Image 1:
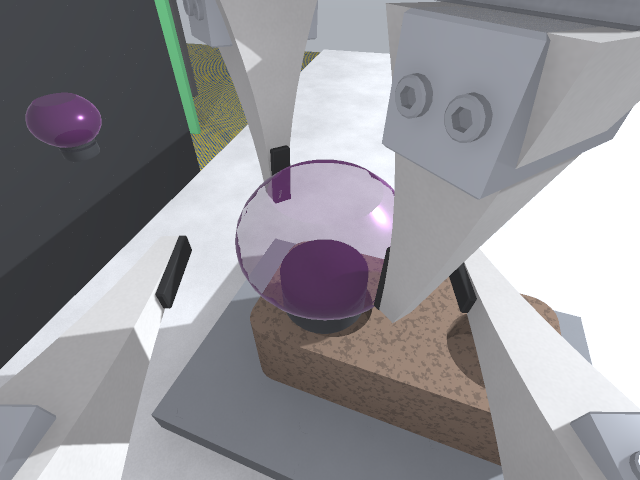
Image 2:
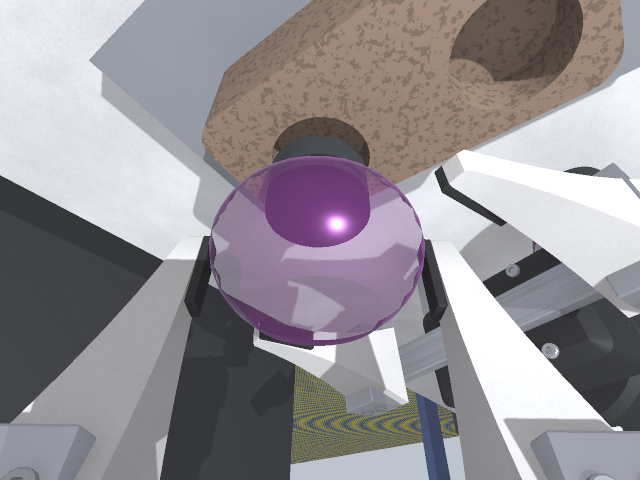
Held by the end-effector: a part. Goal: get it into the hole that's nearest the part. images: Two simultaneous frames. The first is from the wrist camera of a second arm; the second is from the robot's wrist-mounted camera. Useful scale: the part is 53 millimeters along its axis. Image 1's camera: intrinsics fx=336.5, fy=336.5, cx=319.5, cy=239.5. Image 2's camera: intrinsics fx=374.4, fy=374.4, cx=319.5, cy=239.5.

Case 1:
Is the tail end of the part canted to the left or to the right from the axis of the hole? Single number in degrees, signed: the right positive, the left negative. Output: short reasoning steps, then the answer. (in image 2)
Tip at (318, 174)
50 mm back along its center line: (316, 304)
If it were straight, that would be at (316, 304)
The difference has a component of 0.0 px to the right
At about 4.02 px/mm, that's 0.0 / 4.02 = 0.0 mm
Its tail end leans asin(0.0 / 50) = 0° that way
So: 0

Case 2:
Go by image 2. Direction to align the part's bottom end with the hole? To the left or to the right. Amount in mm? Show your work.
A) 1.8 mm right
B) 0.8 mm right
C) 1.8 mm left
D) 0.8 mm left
Tip at (318, 174), hole at (320, 160)
Gap along the axis ≈ 2.7 mm
Pushed straight in, it lands at (318, 169)
Its miss has a component of 2.5 px to the left
Scale that way ≈ 2.97 px/mm
Offset = 2.5 / 2.97 = 0.8 mm
So: B

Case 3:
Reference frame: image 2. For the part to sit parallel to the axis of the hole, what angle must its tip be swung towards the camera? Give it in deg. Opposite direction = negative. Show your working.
If it were straight, the part would be seen about 40° from end-on
It's seen about 40° from end-on
Its tail end leans 40 - 40 = 0°
So: 0

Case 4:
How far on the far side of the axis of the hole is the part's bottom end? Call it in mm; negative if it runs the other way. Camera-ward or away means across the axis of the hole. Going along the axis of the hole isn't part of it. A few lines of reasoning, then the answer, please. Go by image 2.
Image 2: tip at (318, 174), hole at (320, 160)
Image 1: tip at (323, 300), hole at (332, 301)
Let g be the gap along the axis, d the offset away from image 2's camera, and s the offset to the right in image 2
s ≈ -0.8 mm
In image 2 it looks 4.6 mm out along the axis: 0.61 g + 0.79 d = 4.6
In image 1 it looks 0.3 mm out along the axis: 0.61 g - 0.48 d - 0.63 s = 0.3
Solving: g = 2.6 mm, d = 3.8 mm
So: 3.8
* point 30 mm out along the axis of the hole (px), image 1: (334, 248)
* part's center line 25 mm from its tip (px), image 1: (324, 256)
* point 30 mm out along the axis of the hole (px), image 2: (320, 227)
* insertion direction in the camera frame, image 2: [0.01, -0.76, 0.65]
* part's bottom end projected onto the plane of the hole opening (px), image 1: (323, 304)

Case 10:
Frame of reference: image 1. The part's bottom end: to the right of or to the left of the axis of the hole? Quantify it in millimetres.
3.5 mm left

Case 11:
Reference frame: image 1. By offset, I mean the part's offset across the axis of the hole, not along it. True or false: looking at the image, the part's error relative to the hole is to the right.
False
